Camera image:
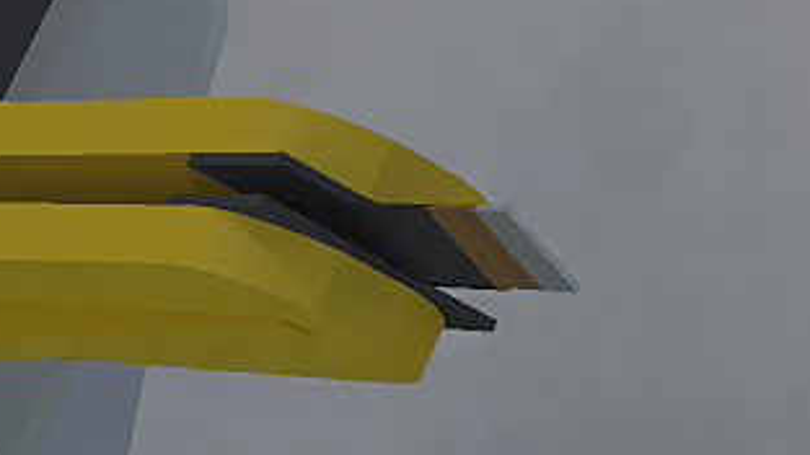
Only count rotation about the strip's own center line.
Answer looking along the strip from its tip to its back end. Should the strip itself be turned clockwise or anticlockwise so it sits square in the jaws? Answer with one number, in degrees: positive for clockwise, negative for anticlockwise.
-17
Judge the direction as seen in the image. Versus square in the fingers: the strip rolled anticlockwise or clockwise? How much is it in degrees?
clockwise, 17 degrees
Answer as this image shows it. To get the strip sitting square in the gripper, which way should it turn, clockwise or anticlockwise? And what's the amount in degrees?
anticlockwise, 17 degrees
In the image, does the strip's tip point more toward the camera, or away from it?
toward
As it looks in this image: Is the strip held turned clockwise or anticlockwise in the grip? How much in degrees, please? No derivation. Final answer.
clockwise, 17 degrees
